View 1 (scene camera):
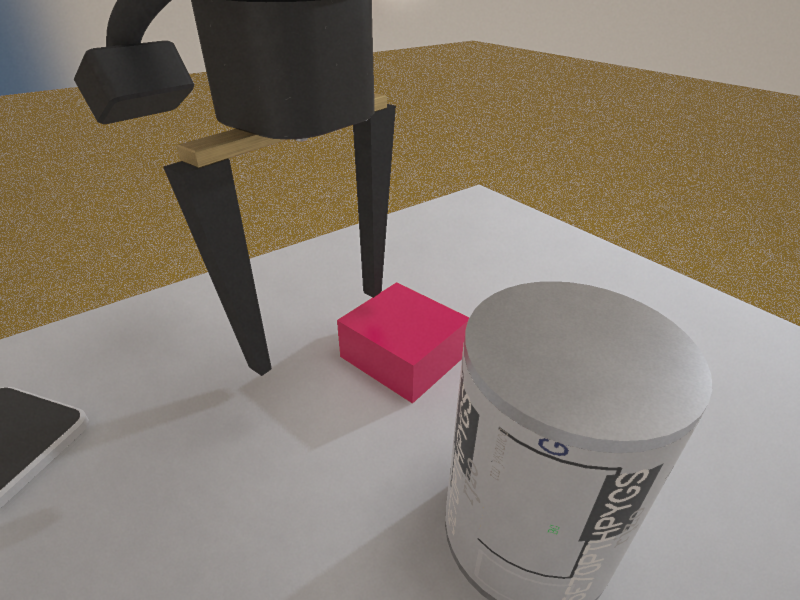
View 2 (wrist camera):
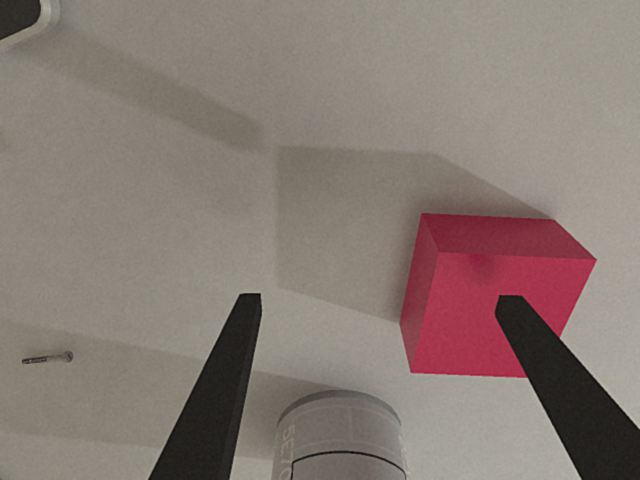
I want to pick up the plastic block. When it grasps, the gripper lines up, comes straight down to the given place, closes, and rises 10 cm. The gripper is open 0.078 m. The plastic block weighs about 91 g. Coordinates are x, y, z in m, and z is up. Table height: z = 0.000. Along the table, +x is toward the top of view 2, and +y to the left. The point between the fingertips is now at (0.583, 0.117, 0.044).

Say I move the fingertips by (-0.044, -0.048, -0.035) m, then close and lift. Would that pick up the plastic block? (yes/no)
yes

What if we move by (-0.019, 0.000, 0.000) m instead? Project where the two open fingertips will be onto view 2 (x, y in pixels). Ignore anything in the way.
(265, 343) and (484, 345)

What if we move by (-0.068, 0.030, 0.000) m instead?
(201, 428) and (387, 430)
